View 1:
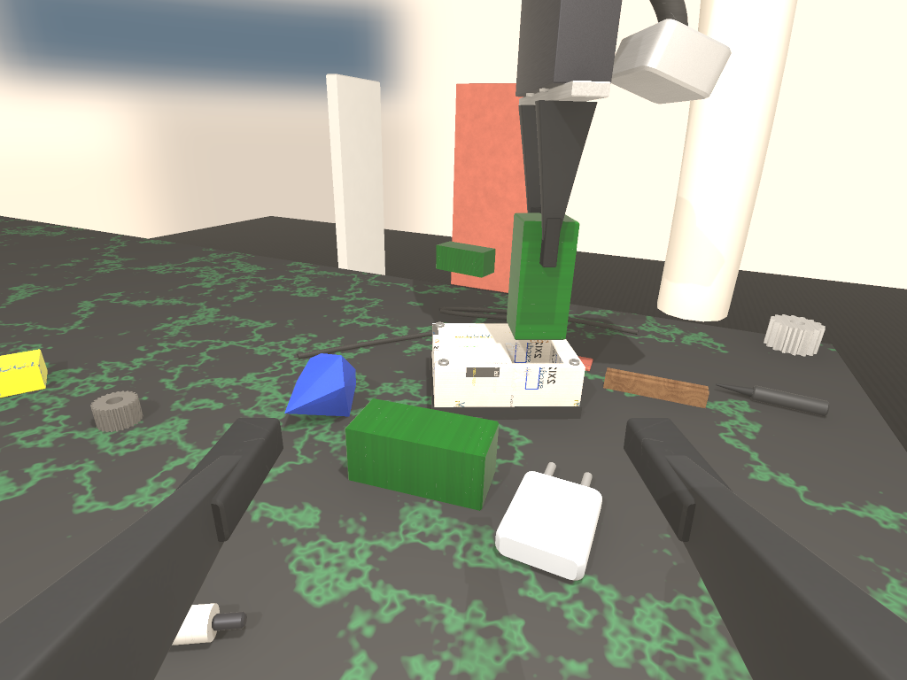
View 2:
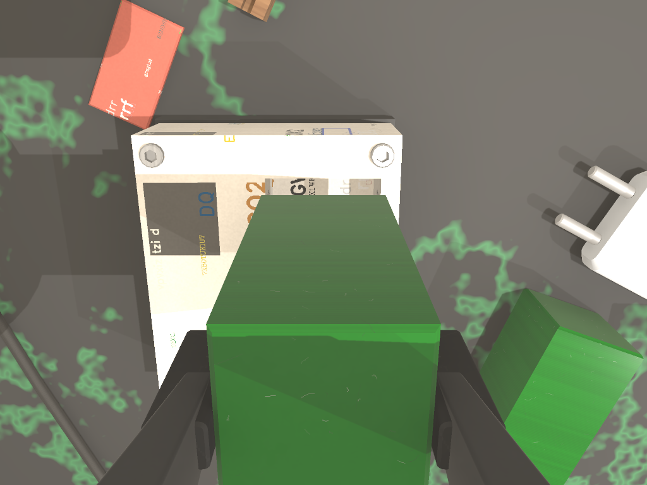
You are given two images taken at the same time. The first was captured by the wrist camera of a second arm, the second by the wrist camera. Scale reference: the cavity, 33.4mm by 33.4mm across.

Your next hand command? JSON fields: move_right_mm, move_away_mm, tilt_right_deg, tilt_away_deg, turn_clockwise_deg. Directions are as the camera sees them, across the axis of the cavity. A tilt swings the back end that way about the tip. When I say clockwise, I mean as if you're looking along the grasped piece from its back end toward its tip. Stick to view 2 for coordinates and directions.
{"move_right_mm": -0.1, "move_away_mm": -0.2, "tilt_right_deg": 0, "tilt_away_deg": 0, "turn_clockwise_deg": 0}
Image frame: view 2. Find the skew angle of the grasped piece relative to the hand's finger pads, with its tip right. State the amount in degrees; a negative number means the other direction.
0
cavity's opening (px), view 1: (532,352)
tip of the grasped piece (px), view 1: (534,330)
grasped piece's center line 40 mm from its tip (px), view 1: (540,271)
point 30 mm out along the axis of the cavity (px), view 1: (536,310)
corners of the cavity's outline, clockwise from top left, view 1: (503,342), (551,342), (563,363), (512,363)
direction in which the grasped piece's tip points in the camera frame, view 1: [-0.02, 0.92, 0.39]
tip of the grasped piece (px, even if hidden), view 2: (323,252)
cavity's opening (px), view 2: (323,233)
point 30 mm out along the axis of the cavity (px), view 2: (323,271)
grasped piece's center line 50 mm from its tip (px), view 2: (323,345)
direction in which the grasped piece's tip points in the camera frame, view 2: [0.00, -0.33, 0.94]
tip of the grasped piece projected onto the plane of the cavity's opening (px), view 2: (323,234)
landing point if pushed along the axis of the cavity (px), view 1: (532,352)
